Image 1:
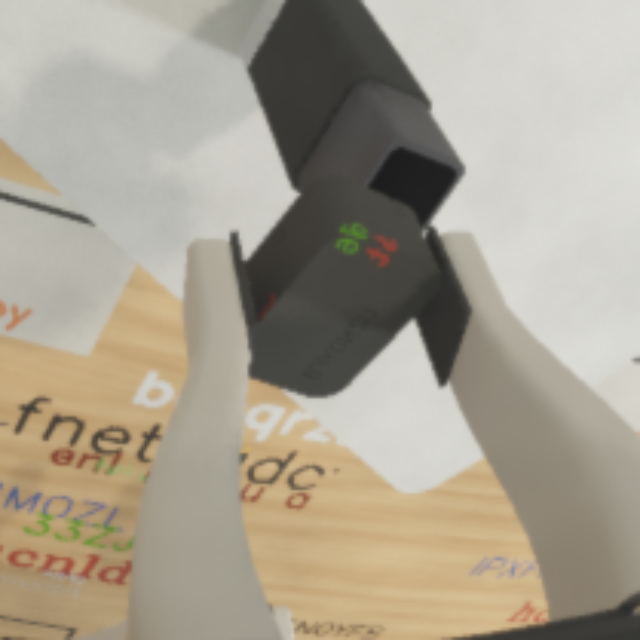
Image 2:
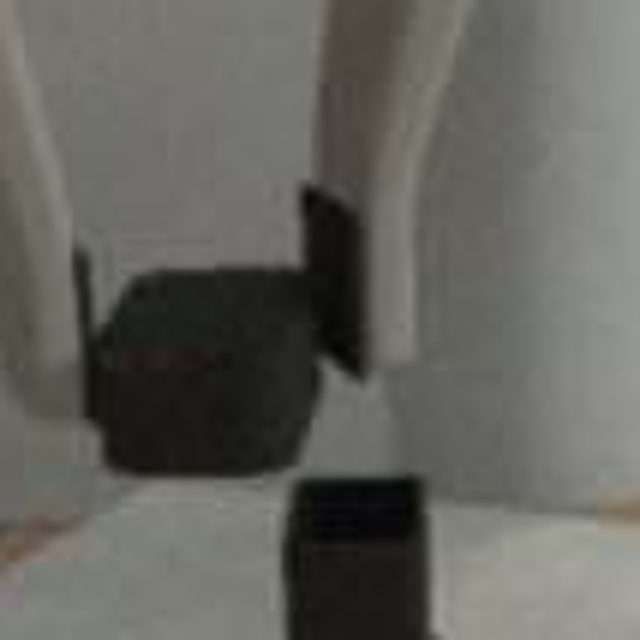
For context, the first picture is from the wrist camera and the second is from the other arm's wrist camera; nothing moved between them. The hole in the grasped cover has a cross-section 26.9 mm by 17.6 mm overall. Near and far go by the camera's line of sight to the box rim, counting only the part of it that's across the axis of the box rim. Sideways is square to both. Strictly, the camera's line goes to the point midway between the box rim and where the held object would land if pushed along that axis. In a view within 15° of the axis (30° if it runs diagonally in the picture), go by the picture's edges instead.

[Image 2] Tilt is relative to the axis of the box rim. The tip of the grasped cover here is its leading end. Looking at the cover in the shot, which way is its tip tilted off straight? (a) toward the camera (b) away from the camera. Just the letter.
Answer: b
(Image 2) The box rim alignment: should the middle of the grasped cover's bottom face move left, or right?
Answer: right
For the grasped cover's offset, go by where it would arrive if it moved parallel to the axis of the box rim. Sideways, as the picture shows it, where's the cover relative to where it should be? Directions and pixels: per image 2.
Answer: Too far left
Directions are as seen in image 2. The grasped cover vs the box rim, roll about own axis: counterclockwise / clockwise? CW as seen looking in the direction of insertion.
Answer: clockwise
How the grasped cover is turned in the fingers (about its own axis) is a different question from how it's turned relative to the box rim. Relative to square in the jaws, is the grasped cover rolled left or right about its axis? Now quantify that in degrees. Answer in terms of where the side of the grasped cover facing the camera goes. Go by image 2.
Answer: left, 28 degrees
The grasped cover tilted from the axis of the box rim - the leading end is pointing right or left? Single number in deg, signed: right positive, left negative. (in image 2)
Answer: 0
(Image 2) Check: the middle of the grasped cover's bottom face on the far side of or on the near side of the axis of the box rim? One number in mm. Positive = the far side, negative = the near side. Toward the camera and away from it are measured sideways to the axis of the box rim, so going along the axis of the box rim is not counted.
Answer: -5.7
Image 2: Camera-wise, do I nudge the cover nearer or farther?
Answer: farther
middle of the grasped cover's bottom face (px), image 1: (318, 260)
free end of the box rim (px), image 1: (393, 210)
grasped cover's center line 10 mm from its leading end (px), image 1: (330, 304)
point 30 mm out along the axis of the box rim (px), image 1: (450, 326)
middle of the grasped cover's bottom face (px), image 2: (216, 427)
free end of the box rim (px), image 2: (357, 510)
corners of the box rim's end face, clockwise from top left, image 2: (292, 476), (428, 473), (428, 547), (279, 550)
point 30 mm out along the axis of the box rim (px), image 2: (347, 254)
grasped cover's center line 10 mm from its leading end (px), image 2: (210, 342)
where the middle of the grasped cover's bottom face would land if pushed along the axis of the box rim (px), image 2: (222, 533)
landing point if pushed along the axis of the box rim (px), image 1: (301, 214)
